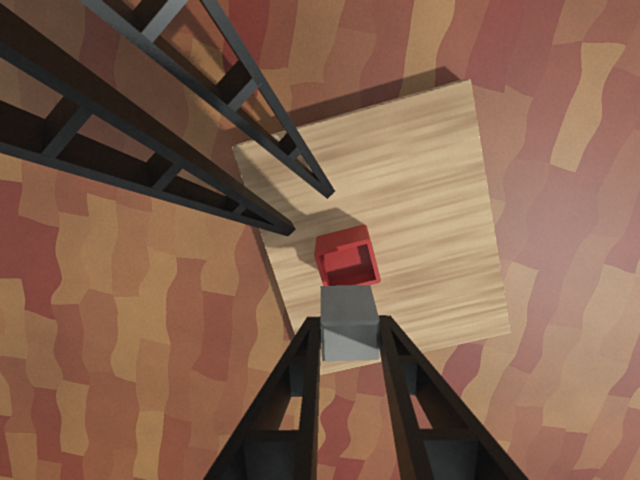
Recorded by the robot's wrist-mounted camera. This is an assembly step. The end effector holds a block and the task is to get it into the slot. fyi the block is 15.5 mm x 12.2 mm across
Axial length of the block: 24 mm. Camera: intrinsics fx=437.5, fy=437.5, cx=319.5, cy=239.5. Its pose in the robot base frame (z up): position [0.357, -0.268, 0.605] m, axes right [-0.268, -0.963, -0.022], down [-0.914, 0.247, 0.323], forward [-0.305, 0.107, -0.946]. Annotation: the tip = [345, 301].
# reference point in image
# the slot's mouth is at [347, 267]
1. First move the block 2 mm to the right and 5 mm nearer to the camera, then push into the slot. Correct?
No. Roll the block 14° anticlockwise, as seen from its rear end. Then make that move, and slide it straight in.
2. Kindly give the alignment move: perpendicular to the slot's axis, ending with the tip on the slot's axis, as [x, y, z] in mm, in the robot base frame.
[4.6, -2.6, 0.0]
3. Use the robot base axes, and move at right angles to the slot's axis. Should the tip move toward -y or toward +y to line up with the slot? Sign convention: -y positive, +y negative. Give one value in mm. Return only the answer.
3
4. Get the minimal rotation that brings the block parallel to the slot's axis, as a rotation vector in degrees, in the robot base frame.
[-1, 1, 0]
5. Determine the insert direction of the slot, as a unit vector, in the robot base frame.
[0.00, 0.00, -1.00]
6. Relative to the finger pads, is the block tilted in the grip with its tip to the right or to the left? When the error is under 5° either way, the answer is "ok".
ok
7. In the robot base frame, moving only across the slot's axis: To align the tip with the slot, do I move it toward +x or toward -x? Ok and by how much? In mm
+x, 5 mm
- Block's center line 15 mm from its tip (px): [348, 326]
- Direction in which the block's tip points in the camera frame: [0.00, -0.33, 0.95]
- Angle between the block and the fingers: 2°
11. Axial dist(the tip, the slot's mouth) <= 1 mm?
No
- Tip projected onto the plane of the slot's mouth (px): [343, 281]
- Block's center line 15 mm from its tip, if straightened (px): [347, 326]
